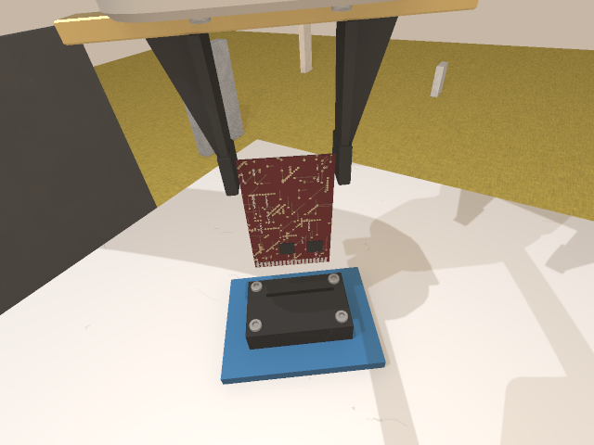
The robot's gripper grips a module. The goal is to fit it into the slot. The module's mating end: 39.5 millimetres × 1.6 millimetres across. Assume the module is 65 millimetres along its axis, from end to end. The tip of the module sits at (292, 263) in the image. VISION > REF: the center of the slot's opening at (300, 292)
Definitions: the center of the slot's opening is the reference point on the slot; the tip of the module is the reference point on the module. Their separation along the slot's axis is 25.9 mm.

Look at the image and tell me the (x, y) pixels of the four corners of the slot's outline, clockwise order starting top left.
(266, 294), (333, 287), (334, 290), (266, 297)
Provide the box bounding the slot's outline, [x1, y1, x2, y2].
[266, 287, 334, 297]
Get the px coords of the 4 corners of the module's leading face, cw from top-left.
(255, 265), (328, 259), (329, 261), (255, 267)
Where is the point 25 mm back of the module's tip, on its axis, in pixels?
(290, 230)
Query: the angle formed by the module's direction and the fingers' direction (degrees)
2
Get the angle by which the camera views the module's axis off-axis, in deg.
40
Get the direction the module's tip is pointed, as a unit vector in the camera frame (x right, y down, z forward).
[0.03, 0.74, 0.68]
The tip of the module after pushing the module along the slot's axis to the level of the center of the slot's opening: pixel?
(295, 292)
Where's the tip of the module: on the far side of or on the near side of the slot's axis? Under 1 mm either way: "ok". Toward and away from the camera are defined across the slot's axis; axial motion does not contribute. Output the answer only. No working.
ok
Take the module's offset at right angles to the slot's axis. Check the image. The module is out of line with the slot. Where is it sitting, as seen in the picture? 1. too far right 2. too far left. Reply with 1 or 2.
2
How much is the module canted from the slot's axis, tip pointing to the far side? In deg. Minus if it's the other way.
2
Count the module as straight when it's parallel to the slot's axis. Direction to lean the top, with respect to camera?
Away from the camera.
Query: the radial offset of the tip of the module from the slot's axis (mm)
2.8
